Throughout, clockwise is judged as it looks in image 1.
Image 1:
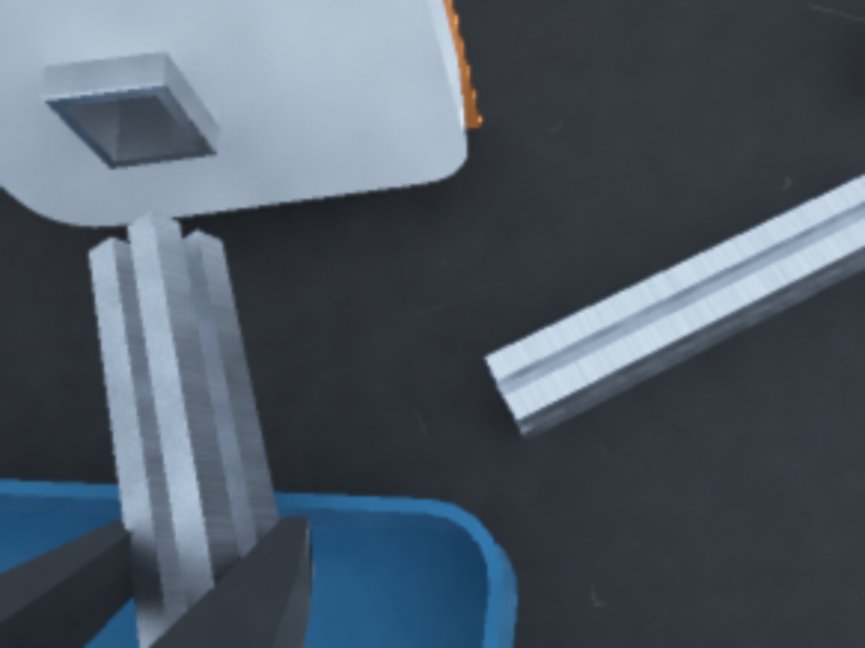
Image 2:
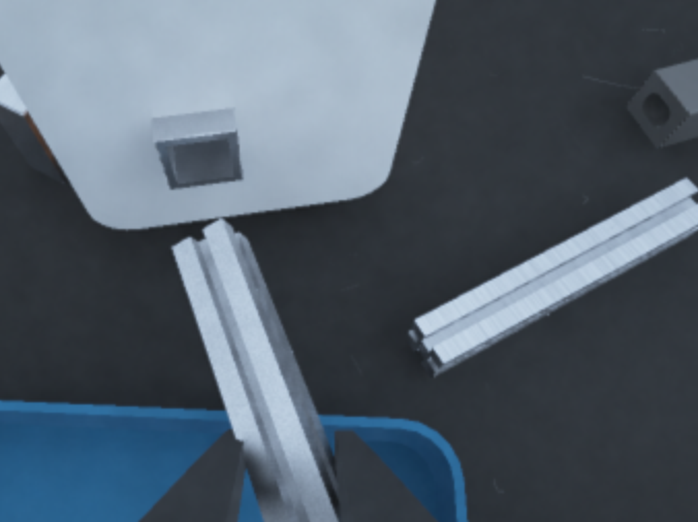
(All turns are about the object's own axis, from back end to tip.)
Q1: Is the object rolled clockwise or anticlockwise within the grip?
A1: anticlockwise

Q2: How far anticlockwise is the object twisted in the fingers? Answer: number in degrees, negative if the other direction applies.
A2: 23
